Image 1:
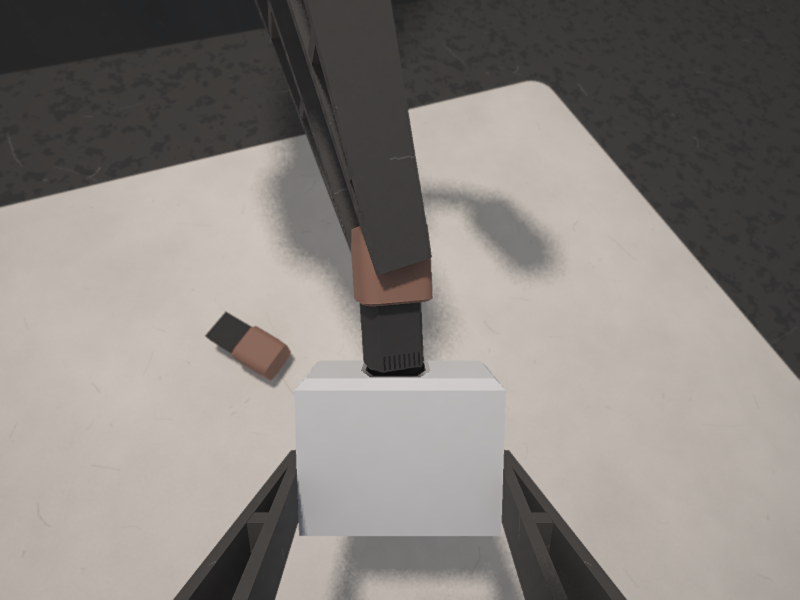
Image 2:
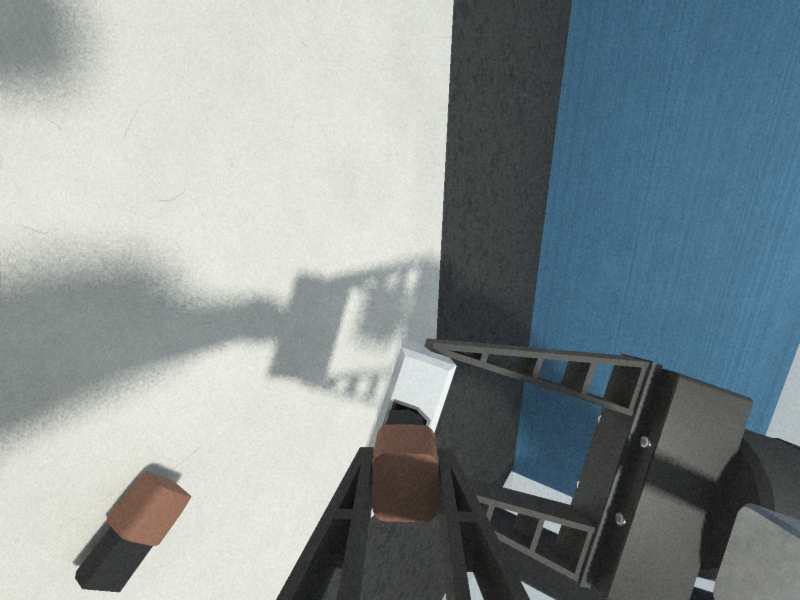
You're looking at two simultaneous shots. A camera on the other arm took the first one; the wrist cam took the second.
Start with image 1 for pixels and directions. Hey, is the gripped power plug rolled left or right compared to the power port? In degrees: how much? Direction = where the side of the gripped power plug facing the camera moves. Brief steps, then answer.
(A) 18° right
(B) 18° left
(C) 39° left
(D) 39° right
Across its tip, its midline runs from (368, 368) to (422, 360)
Matched to the power port, that would run from (367, 365) to (424, 362)
So it's rolled about 18° right
Final answer: A
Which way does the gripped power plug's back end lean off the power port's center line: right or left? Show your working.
Tip at (395, 364)
20 mm back along its center line: (391, 288)
If it were straight, that would be at (395, 288)
The difference has a component of 4.0 px left
At about 3.87 px/mm, that's 4.0 / 3.87 = 1.0 mm
Its back end leans asin(1.0 / 20) = 3° that way, so its tip points right
Final answer: left
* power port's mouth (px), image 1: (395, 369)
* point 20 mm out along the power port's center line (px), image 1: (395, 293)
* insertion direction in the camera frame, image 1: [0.00, 0.99, 0.11]
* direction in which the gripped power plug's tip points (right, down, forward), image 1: [0.05, 0.99, 0.12]
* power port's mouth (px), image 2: (405, 430)
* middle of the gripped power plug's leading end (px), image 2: (405, 431)
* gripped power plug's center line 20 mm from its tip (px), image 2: (405, 458)
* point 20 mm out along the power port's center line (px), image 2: (405, 453)
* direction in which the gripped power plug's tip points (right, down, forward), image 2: [0.02, -0.04, 1.00]
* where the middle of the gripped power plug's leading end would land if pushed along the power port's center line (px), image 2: (405, 430)
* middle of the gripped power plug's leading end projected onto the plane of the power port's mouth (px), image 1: (395, 369)
